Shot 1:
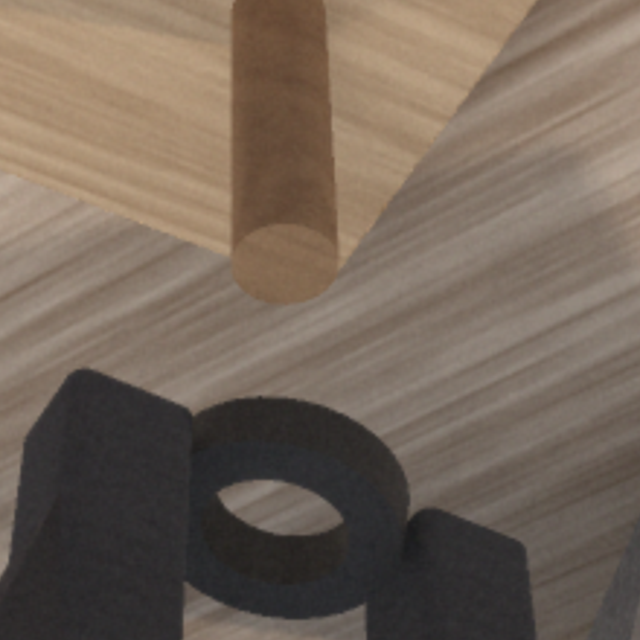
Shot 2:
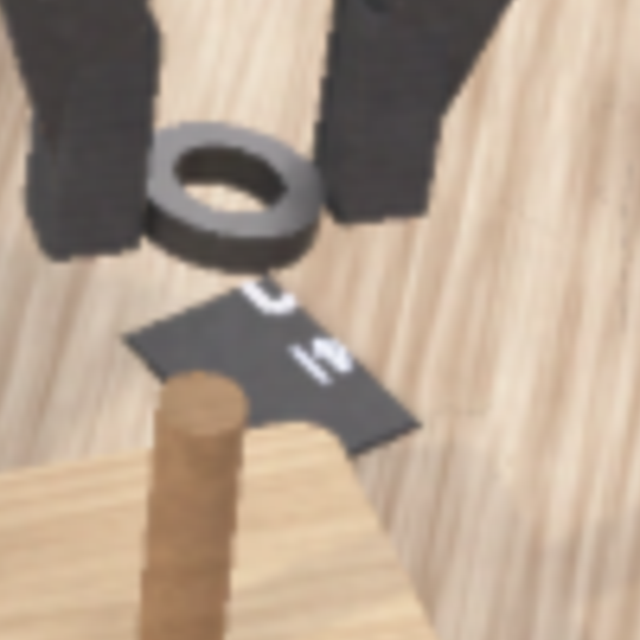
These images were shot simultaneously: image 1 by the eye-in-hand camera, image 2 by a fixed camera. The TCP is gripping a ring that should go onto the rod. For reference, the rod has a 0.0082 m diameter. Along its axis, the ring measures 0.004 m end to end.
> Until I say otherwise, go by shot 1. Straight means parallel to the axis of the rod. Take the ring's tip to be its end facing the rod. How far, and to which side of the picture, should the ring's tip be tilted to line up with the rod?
9.8° to the left
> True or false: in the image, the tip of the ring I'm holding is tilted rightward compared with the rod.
True
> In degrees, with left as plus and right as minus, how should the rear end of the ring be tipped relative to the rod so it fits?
-9.8°
